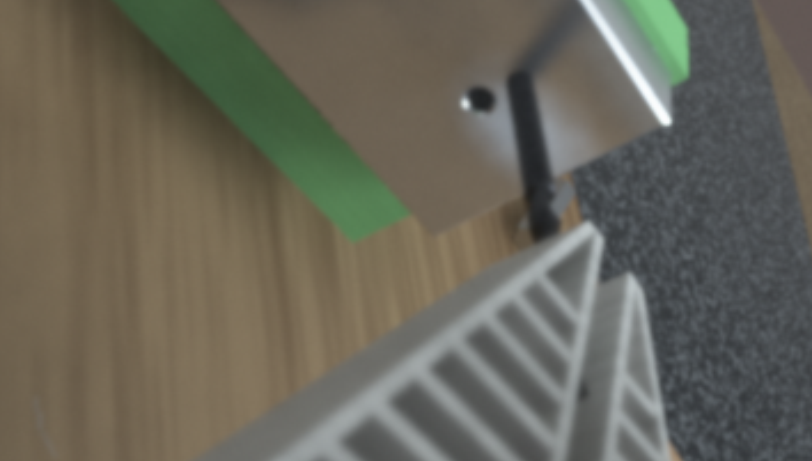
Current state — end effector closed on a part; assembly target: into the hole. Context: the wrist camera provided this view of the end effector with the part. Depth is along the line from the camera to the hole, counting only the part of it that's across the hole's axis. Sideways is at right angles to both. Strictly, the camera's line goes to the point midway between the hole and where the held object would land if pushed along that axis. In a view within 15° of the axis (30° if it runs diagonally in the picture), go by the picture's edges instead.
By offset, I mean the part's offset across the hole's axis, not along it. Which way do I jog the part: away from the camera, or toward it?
away
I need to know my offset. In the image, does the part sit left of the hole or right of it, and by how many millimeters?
Right of it, 4.7 mm
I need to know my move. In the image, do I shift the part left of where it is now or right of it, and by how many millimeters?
Left of it, 4.7 mm
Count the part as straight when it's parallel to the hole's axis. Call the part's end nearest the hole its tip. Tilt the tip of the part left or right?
Right
